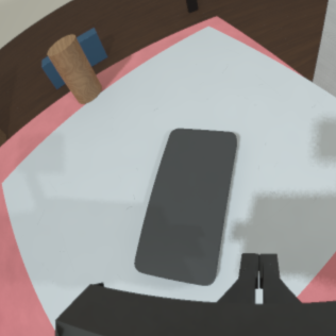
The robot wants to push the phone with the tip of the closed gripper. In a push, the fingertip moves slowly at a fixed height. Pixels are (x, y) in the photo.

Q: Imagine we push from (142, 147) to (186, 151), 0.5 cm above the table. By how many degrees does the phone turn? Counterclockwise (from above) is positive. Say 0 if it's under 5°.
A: -19
